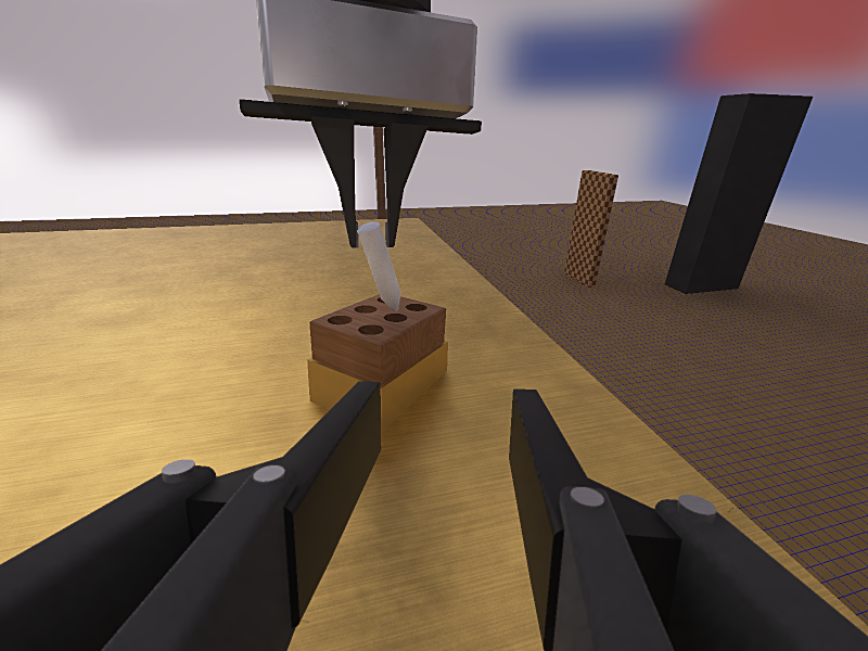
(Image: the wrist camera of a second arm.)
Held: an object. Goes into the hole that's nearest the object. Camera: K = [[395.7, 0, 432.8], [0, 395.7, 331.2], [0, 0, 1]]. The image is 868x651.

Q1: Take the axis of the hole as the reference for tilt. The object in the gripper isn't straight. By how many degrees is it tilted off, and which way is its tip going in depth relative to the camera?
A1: 13°, tip away from the camera
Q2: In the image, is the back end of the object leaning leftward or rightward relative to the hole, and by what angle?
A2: Leftward, 16°
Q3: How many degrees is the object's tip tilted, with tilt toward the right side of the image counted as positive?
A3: 16°
